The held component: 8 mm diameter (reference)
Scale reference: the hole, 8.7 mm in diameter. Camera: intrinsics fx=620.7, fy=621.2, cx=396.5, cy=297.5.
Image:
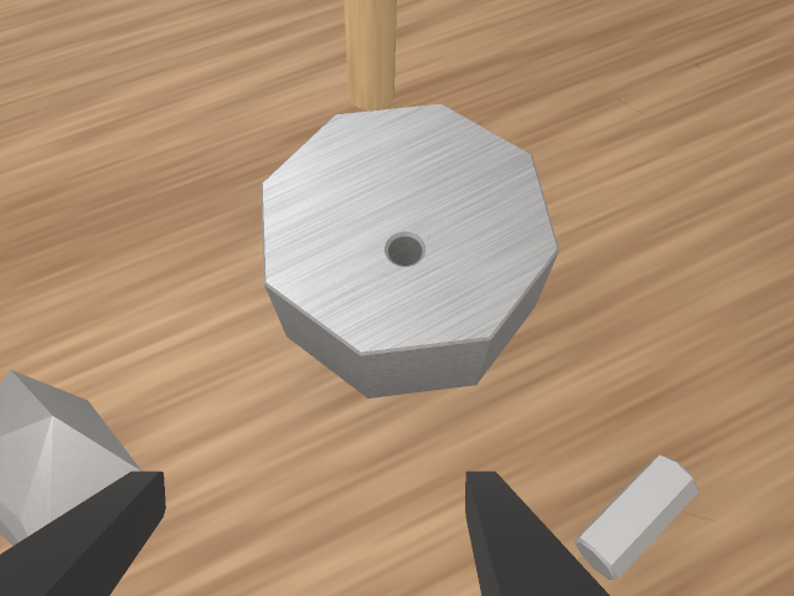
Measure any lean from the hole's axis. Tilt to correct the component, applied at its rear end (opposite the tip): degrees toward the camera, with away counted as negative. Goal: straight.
5°
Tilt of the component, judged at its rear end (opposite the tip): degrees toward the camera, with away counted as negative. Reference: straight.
-5°
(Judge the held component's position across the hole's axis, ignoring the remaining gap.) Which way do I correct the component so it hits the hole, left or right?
right
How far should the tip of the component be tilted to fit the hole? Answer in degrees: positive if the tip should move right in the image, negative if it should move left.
+2°
